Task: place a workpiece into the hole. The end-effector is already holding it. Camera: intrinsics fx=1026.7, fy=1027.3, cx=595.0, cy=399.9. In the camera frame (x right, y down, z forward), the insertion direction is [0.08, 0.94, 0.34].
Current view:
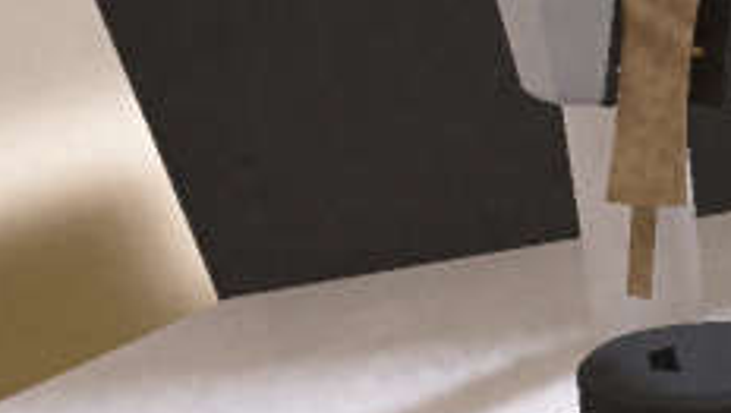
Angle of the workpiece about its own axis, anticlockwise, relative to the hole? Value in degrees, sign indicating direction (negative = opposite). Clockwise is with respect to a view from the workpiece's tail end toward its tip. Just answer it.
-3
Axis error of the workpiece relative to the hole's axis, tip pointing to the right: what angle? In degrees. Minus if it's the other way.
-7
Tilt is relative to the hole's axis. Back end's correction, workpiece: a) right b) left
b
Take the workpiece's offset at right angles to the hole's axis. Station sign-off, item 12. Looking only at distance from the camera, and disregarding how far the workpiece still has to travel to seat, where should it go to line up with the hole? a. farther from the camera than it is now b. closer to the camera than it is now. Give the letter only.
b
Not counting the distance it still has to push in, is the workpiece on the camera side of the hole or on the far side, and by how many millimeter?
On the far side, 3.5 mm.
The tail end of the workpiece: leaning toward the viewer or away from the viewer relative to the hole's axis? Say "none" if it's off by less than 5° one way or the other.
none
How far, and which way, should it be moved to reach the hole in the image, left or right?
2.7 mm right
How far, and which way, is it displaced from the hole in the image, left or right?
2.7 mm left
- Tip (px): (638,289)
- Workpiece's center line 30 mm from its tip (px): (654,52)
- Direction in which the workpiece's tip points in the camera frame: [-0.05, 0.94, 0.35]
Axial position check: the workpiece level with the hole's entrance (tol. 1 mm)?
No
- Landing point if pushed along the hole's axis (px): (642,353)
